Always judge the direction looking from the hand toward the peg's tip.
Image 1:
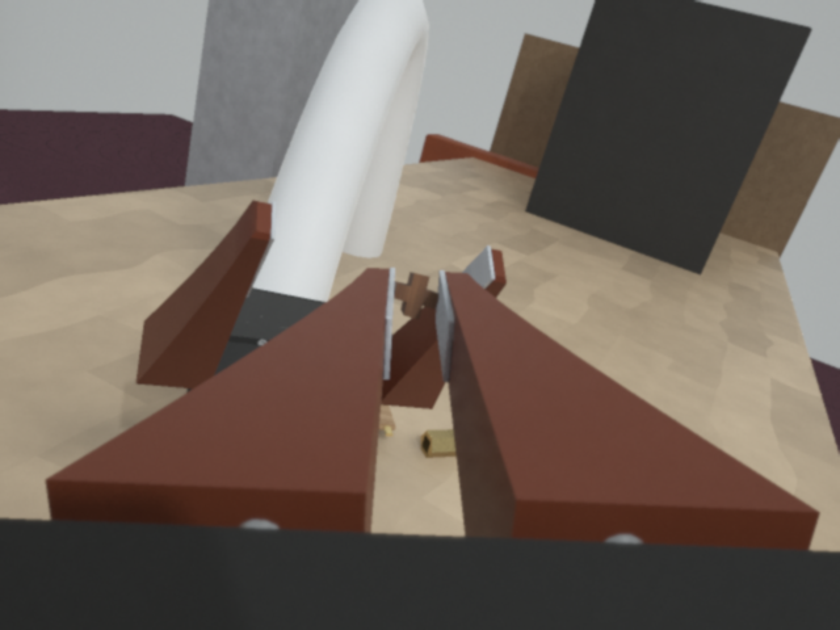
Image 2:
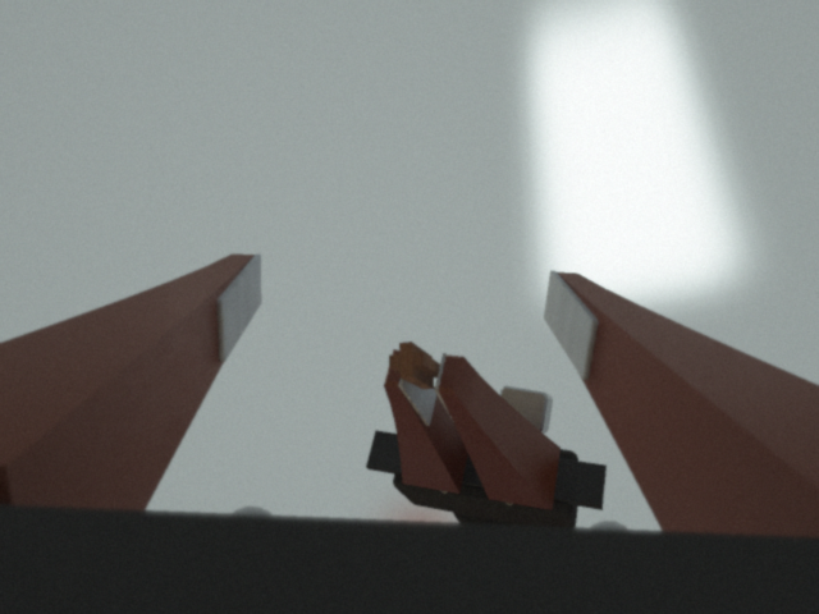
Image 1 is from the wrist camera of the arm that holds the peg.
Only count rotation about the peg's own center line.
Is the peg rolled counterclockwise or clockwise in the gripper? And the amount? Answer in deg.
Clockwise, 11°
